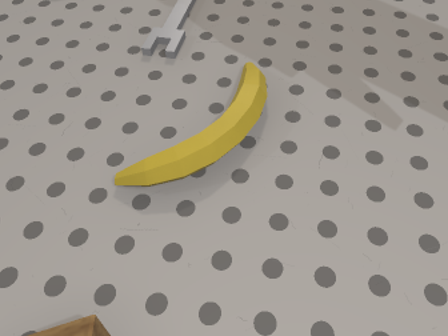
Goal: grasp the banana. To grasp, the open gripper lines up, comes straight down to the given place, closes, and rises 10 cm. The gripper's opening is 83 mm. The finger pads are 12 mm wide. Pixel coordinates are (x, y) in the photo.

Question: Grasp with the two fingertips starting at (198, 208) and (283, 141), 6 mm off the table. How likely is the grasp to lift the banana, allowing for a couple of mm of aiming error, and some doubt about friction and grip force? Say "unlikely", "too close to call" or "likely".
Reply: unlikely
